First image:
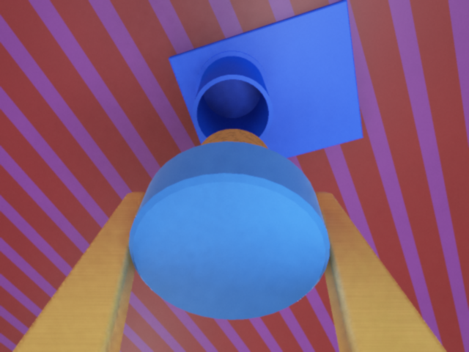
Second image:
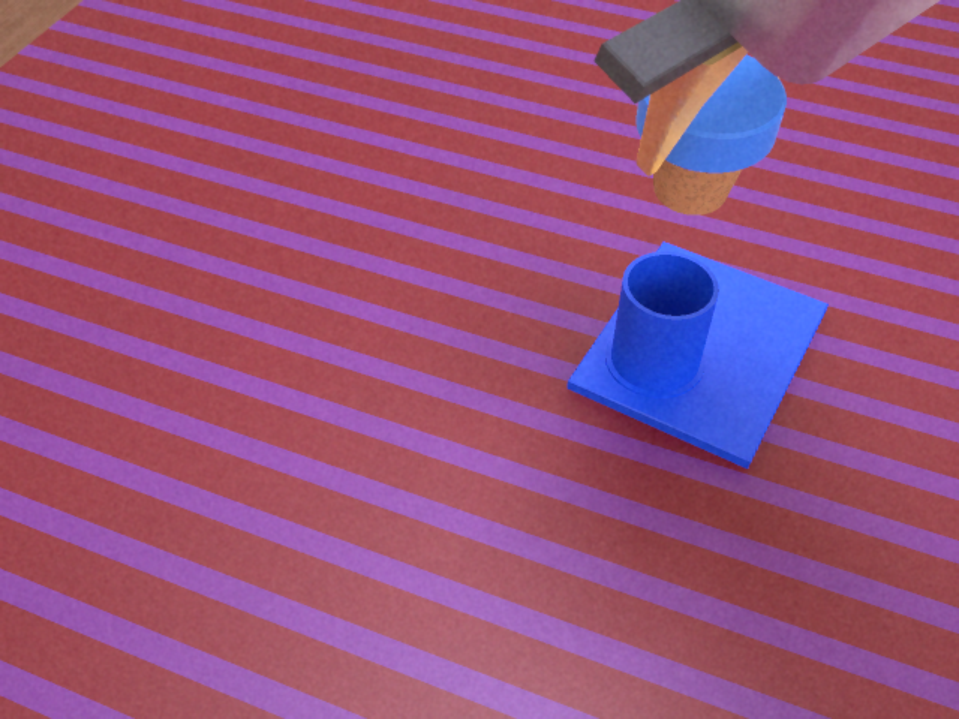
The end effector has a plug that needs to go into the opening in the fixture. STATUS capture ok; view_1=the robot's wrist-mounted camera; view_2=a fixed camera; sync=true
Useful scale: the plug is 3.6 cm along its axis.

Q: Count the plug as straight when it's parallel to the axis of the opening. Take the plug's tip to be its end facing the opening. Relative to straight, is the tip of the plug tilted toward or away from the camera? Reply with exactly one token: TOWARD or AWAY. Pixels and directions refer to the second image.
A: AWAY
